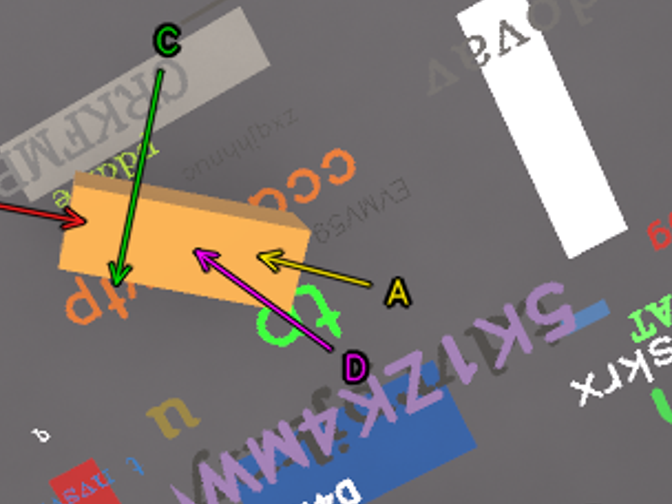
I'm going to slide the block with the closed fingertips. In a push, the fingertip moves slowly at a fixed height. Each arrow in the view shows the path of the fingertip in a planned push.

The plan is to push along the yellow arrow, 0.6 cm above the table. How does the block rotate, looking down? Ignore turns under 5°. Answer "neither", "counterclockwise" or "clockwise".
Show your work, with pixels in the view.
The push goes from [369, 284] to [261, 256].
In the view, it goes mostly left.
The center of mass is at [179, 239]. Projected to the push's height, it's at [178, 234].
The push's line passes through the center of mass.
Pushing left, through the center of mass, slides it with almost no turn.
Answer: neither
